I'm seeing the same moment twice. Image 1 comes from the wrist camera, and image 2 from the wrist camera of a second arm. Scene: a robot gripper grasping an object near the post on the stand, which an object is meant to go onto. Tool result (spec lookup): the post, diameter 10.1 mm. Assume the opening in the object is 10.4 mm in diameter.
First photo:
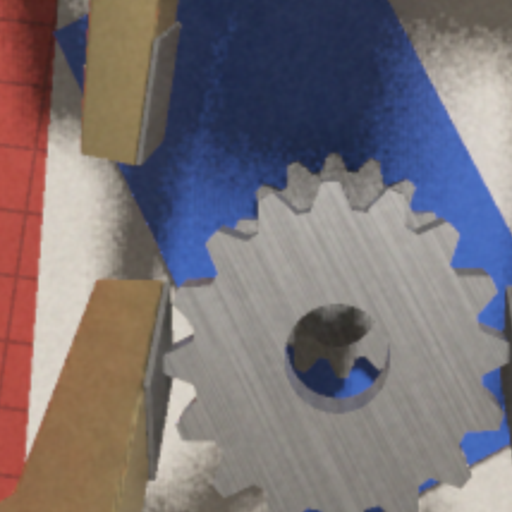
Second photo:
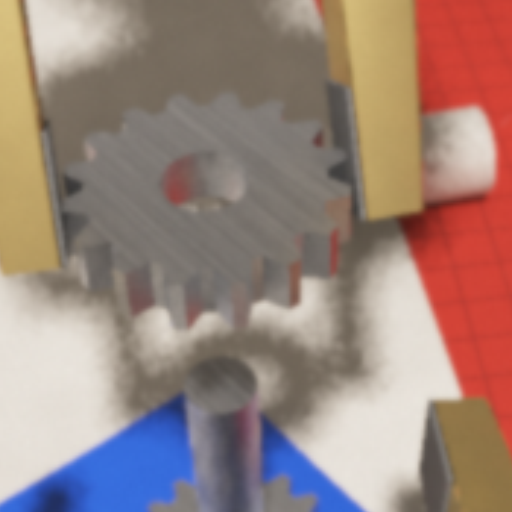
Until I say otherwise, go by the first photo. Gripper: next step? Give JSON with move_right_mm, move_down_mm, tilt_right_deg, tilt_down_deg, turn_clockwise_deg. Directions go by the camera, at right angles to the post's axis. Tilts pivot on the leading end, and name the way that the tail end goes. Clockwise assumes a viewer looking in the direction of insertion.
{"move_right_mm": 0.0, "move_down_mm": 0.0, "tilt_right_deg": 0, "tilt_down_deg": 0, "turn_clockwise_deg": 0}
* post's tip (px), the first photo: (337, 304)
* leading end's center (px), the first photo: (337, 345)
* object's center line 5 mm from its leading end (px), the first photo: (337, 354)
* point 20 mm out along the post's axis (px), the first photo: (337, 330)
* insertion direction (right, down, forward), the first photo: [0.02, 0.14, 0.99]
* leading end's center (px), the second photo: (208, 225)
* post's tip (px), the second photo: (221, 384)
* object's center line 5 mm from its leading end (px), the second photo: (205, 193)
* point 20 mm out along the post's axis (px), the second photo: (212, 283)
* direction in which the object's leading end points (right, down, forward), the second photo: [0.07, 0.80, 0.59]
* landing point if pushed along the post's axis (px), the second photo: (220, 384)
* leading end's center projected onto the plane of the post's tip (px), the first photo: (337, 304)

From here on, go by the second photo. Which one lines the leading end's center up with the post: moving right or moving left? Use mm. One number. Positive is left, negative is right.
0.0
